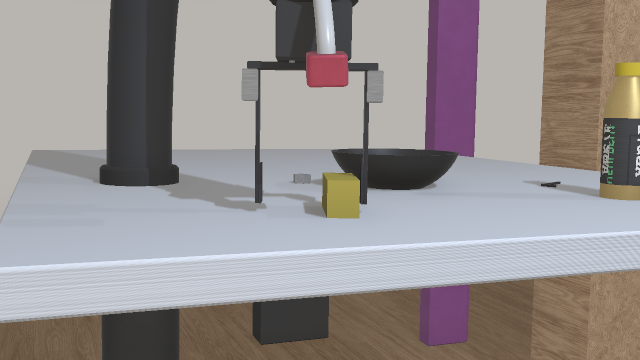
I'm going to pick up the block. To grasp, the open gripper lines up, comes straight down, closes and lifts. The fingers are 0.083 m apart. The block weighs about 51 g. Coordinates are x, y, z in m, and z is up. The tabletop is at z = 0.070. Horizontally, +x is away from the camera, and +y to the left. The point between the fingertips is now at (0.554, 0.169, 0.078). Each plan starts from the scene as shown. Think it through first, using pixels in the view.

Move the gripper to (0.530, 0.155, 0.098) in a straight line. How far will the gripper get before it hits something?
Path of the gripper's tip: (310, 202) to (328, 182)
Height above the table: 0.008 m to 0.028 m
Nothing is in the way.
Answer: All the way

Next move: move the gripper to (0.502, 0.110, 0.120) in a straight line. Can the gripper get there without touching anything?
Path of the gripper's tip: (310, 202) to (388, 157)
Height above the table: 0.008 m to 0.050 m
Nothing is in the way.
Answer: Yes

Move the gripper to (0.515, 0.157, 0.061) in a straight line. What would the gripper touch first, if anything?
Path of the gripper's tip: (310, 202) to (324, 230)
Height above the table: 0.008 m to -0.009 m
After 0.020 m, a finger hits the table at (265, 213).
Answer: The table

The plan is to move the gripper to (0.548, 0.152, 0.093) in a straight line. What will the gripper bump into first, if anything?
Path of the gripper's tip: (310, 202) to (332, 186)
Height above the table: 0.008 m to 0.023 m
Nothing is in the way.
Answer: Nothing

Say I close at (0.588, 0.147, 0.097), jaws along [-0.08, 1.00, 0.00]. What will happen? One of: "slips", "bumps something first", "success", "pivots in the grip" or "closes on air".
Open fingertips: (289, 176) and (382, 177)
Their height above the table: 0.027 m
Way in: clear.
The fingers overlap it by 0.004 m from their tips.
Width at the pads: 0.025 m
Once gripped, the pads press on it head-on.
Weight: about 51 g
Center of mass: (339, 194), 0.032 m horizontally from the middle of where it's gripped
The pads can hold that.
Answer: success

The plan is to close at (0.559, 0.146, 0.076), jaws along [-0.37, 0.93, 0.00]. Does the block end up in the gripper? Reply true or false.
Open fingertips: (292, 206) and (382, 203)
Their height above the table: 0.006 m
Way in: clear.
The fingers overlap it by 0.025 m from their tips.
Width at the pads: 0.031 m
Once gripped, the pads press on it about 5° from head-on.
Weight: about 51 g
Center of mass: (339, 194), 0.004 m horizontally from the middle of where it's gripped
The pads can hold that.
Answer: true
